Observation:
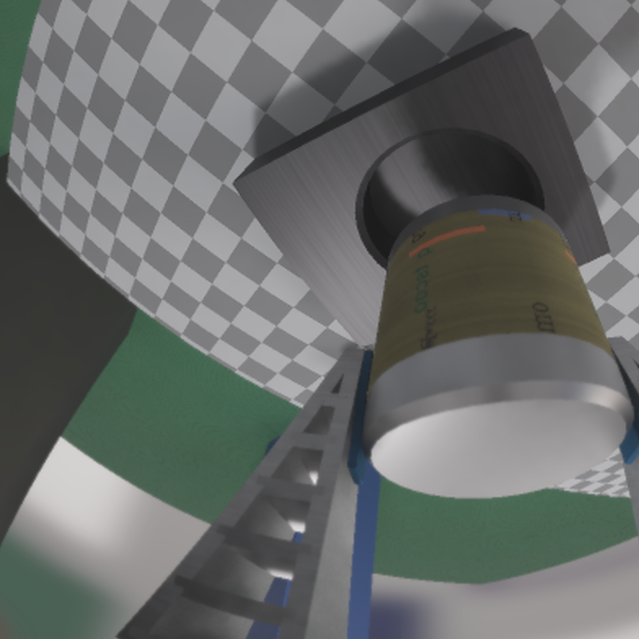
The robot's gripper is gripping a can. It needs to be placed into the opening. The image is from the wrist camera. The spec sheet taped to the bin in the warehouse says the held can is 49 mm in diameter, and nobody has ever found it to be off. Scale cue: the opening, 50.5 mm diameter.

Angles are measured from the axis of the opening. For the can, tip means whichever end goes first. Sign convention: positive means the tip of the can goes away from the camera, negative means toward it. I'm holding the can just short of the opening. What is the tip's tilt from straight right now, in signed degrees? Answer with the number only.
-2
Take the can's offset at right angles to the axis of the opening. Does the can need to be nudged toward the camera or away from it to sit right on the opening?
Toward it
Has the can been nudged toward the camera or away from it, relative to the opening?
Away from it
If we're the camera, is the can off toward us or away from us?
away from us
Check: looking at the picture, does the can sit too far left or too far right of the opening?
Too far right
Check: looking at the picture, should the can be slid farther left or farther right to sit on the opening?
Farther left
